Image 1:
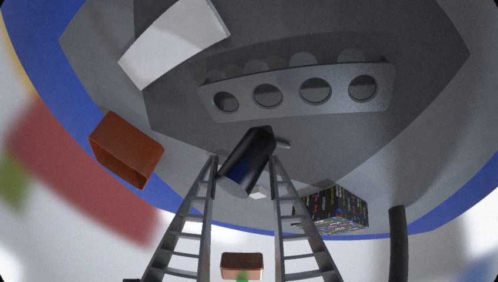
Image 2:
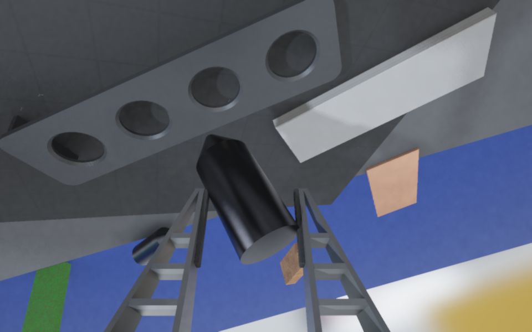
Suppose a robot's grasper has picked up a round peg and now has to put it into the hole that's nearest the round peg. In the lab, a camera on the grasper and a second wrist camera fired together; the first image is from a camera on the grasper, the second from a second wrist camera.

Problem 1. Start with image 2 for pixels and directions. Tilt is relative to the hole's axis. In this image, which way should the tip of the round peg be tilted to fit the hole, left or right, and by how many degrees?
Right, 15.3 degrees
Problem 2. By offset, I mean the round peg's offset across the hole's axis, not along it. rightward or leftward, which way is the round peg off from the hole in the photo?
leftward
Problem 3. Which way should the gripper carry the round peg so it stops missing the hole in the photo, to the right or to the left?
It should carry it to the right.
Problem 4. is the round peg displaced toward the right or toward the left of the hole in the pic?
toward the left
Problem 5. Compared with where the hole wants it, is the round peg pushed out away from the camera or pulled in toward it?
Pulled in
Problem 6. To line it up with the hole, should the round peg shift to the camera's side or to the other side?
the other side
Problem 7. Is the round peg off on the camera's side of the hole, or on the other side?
the camera's side
